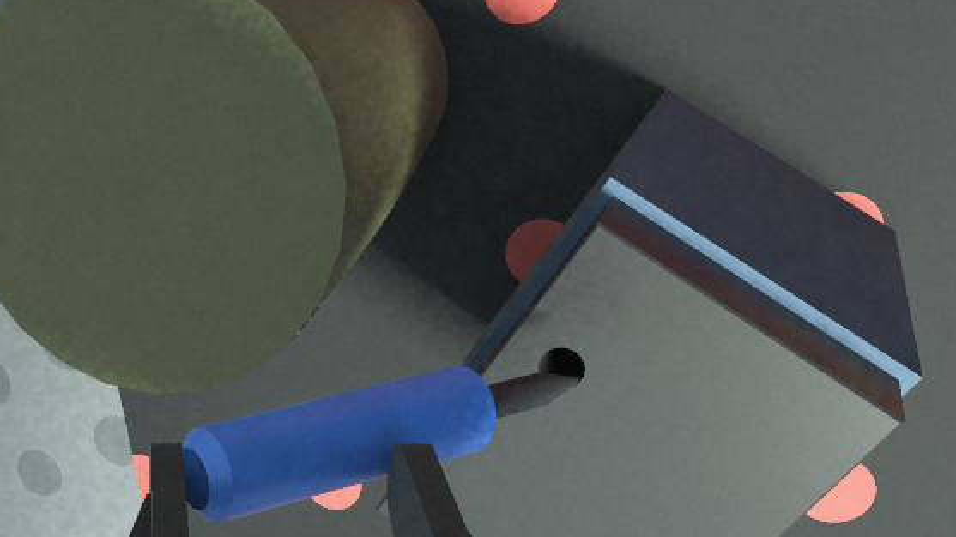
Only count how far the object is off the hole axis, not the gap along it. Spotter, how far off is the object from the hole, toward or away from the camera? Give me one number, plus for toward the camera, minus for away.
+4.0 mm
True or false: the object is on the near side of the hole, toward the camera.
True
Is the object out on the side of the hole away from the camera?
No
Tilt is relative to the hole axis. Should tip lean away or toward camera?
away
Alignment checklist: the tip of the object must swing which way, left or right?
left
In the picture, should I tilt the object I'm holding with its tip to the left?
Yes
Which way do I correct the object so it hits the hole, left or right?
left
